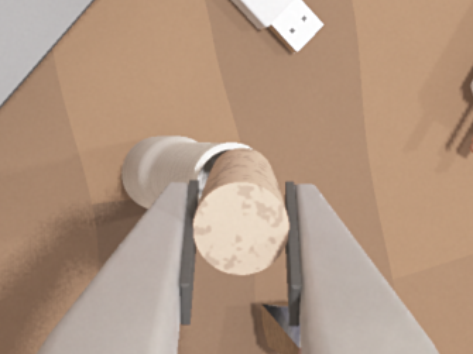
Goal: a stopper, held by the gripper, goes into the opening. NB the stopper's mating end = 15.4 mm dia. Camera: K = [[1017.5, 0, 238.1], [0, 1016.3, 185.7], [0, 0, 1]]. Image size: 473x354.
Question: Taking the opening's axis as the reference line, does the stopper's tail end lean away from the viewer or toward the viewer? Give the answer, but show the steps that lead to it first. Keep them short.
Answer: Tip at (241, 177)
30 mm back along its center line: (241, 210)
If it were straight, that would be at (287, 183)
The difference has a component of 39.4 px toward the viewer
At about 5.17 px/mm, that's 39.4 / 5.17 = 7.6 mm
Its tail end leans asin(7.6 / 30) = 15° that way, so its tip points away from the viewer
Final answer: Toward
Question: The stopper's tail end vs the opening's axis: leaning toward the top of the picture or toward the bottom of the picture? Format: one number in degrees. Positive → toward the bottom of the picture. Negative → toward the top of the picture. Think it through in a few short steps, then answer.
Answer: Tip at (241, 177)
30 mm back along its center line: (241, 210)
If it were straight, that would be at (287, 183)
The difference has a component of 33.1 px toward the bottom of the picture
At about 5.43 px/mm, that's 33.1 / 5.43 = 6.1 mm
Its tail end leans asin(6.1 / 30) = 12° that way, so its tip points toward the top of the picture
Final answer: 12
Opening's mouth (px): (231, 184)
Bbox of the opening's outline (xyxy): [197, 148, 265, 219]
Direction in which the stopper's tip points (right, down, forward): [0.01, -0.21, 0.98]
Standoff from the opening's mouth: 8.5 mm
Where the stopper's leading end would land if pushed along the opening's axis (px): (230, 176)
